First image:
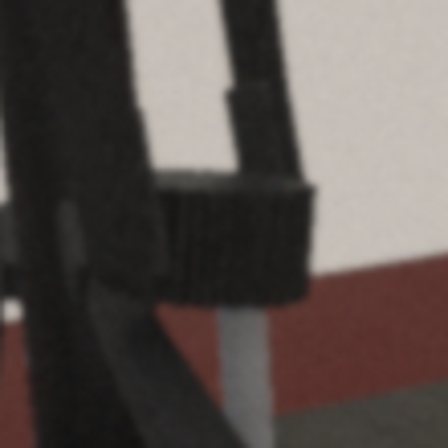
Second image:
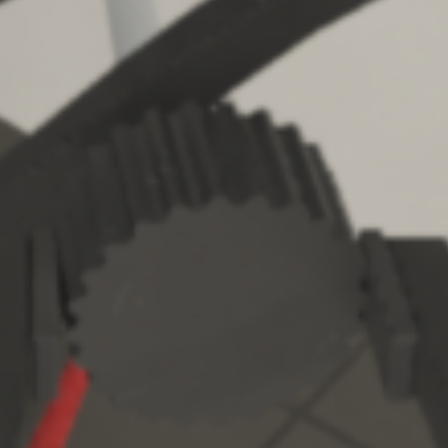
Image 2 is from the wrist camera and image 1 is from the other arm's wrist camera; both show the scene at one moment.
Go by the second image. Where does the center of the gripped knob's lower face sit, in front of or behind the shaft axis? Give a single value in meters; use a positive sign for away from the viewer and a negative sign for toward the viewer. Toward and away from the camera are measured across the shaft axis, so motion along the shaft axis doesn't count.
-0.0055
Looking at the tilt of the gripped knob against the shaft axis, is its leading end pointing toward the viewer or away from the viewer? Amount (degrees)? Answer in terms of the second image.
toward, 8 degrees
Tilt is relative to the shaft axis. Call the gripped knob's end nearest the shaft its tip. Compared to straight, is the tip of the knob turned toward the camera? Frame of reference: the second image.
Yes
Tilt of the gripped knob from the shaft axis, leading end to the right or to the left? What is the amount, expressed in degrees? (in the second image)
left, 2 degrees
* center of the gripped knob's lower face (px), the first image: [204, 288]
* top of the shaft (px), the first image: [241, 307]
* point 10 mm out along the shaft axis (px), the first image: [235, 225]
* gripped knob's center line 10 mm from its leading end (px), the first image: [209, 208]
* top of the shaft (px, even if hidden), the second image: [180, 259]
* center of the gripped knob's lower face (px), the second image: [192, 218]
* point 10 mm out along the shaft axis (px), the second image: [192, 320]
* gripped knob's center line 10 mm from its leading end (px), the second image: [212, 290]
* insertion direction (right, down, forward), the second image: [-0.04, -0.51, 0.86]
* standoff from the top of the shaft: 0.0021 m
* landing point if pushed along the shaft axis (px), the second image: [190, 207]
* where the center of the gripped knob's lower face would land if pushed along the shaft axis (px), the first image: [205, 304]
